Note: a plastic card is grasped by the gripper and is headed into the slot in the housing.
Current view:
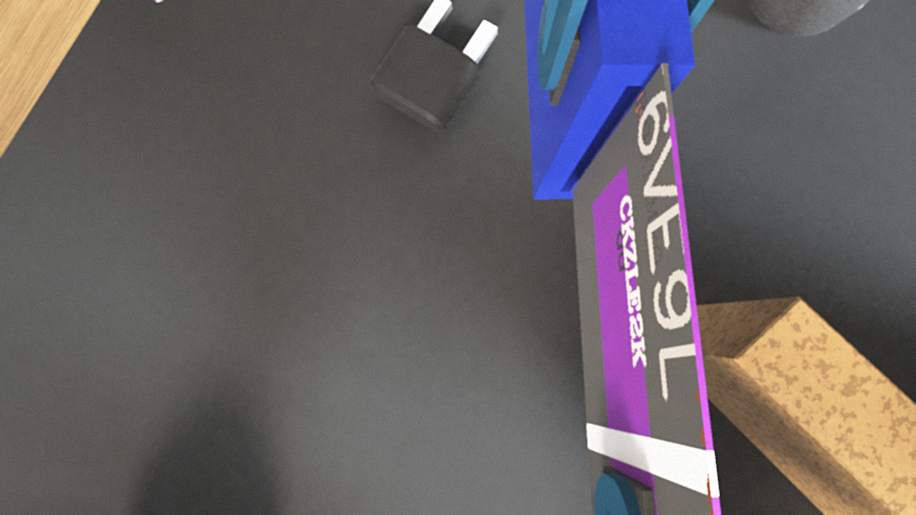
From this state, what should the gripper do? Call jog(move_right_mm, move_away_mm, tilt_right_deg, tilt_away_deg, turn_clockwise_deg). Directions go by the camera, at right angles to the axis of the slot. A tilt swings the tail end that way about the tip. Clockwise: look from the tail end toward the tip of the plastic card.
jog(-3.7, 10.5, 0, 2, -1)
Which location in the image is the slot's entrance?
(591, 150)
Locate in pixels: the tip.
(608, 140)
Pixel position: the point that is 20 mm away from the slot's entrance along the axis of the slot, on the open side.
(597, 232)
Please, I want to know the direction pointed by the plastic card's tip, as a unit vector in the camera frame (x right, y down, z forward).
[0.00, -0.97, 0.25]
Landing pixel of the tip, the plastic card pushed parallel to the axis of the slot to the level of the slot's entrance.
(607, 128)
